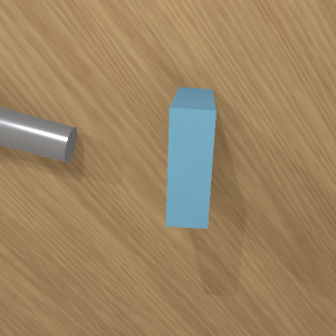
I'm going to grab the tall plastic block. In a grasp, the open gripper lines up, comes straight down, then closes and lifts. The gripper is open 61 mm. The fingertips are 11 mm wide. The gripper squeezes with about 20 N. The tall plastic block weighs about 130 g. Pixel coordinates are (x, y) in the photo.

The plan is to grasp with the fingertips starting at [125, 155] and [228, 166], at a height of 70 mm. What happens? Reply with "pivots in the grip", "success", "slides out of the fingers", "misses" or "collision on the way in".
success
